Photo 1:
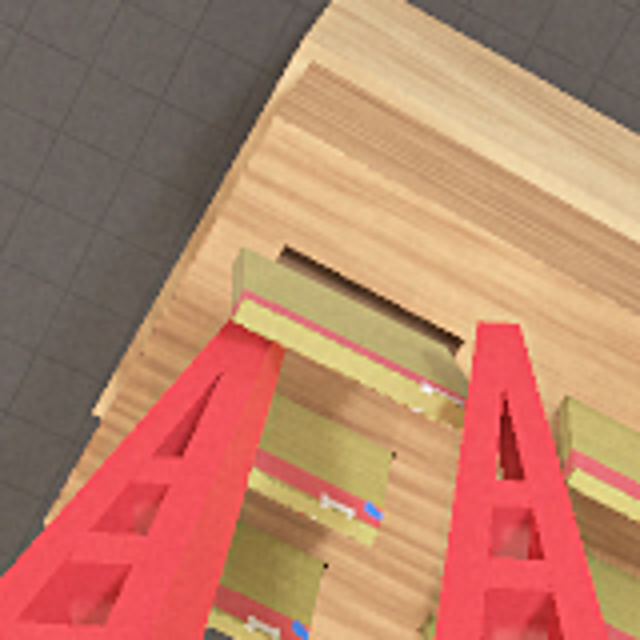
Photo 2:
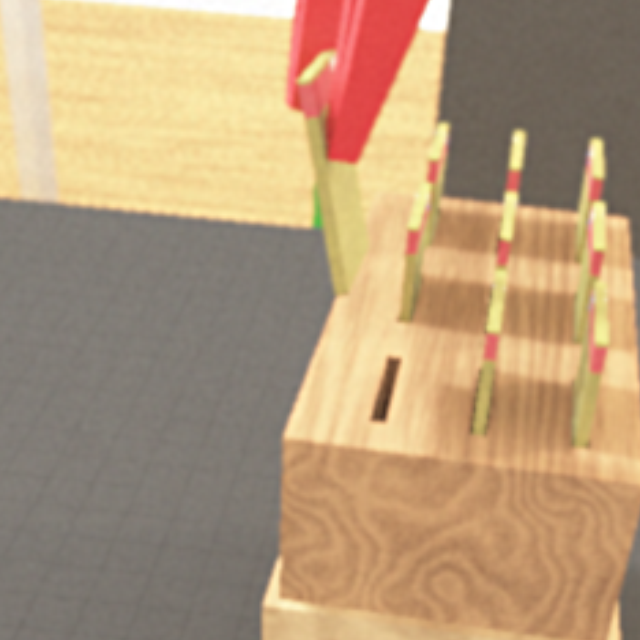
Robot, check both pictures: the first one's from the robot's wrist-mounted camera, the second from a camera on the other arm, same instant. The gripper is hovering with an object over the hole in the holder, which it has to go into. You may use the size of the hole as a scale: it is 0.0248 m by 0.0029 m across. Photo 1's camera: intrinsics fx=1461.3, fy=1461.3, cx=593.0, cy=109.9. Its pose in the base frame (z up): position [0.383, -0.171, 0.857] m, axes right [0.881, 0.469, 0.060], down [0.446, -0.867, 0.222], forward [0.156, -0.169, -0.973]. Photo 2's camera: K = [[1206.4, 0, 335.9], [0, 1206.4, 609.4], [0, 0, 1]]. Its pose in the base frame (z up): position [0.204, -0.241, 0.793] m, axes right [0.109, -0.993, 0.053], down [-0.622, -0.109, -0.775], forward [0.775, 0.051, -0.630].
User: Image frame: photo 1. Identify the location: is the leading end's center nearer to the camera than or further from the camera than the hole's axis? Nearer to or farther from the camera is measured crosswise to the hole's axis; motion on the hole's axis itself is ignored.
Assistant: Nearer
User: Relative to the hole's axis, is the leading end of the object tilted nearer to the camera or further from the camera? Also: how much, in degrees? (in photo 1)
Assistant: Further, 12 deg
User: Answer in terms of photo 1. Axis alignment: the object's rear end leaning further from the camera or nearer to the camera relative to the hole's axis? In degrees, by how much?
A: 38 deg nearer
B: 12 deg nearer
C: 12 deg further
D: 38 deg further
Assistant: B
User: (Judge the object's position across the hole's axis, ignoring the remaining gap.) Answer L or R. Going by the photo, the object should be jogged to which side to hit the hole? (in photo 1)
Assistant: R
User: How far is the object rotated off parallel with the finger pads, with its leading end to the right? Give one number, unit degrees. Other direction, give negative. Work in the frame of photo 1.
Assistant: -12
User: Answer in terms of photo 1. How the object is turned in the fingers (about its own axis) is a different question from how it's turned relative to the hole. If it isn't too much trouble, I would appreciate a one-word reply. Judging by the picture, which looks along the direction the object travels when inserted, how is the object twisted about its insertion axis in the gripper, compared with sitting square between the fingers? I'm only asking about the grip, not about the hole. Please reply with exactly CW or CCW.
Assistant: CW
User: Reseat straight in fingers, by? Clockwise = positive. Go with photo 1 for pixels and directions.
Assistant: -25°
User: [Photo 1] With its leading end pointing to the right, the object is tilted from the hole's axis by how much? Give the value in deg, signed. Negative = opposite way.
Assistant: -7
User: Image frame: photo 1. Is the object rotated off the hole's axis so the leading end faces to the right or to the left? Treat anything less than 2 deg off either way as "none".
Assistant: Left
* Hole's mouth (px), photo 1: (370, 302)
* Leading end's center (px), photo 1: (341, 306)
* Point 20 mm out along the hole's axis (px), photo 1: (354, 367)
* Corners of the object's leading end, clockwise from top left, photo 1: (242, 245), (446, 347), (436, 364), (232, 263)
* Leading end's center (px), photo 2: (353, 270)
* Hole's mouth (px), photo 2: (386, 388)
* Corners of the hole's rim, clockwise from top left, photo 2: (387, 355), (402, 357), (385, 423), (369, 421)
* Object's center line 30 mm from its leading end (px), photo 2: (320, 76)
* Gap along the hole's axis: 23 mm
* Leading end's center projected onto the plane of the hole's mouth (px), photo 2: (345, 396)
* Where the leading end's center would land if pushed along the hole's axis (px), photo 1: (362, 237)
